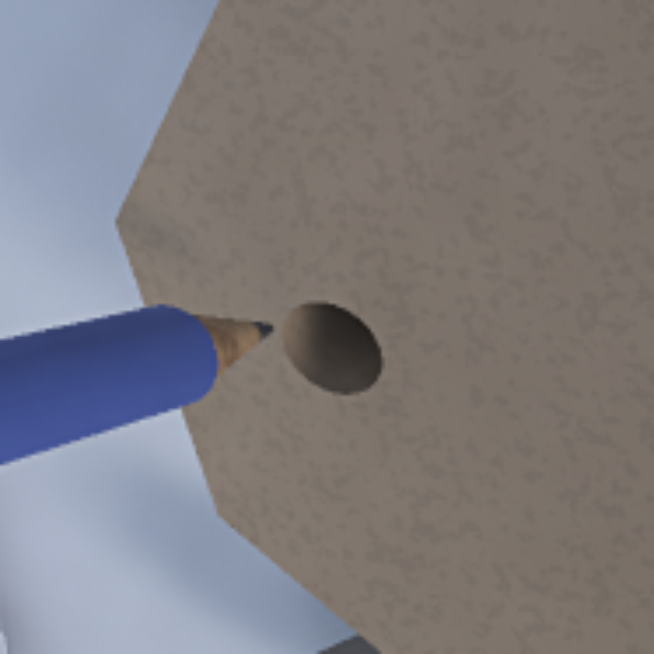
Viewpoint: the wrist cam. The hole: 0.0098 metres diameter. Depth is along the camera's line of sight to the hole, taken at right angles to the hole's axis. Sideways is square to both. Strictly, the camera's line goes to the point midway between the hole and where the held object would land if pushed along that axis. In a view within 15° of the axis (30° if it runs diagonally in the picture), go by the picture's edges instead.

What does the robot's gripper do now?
Swing the gripped part's tail end 8.4 degrees down in the image and 12.4 degrees farther from the camera, pivoting on its leading end. Move the gripped part 4.8 mm down in the image and 0.7 mm closer to the camera. Then guide it straight in.
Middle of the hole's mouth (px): [330, 348]
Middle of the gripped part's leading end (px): [269, 328]
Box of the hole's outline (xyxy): [281, 302, 382, 394]
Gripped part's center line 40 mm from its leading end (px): [36, 391]
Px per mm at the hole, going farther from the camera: 8.4
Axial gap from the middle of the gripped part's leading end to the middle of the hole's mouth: 4.1 mm
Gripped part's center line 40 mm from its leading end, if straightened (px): [19, 501]
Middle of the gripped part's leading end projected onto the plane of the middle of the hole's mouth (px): [290, 313]
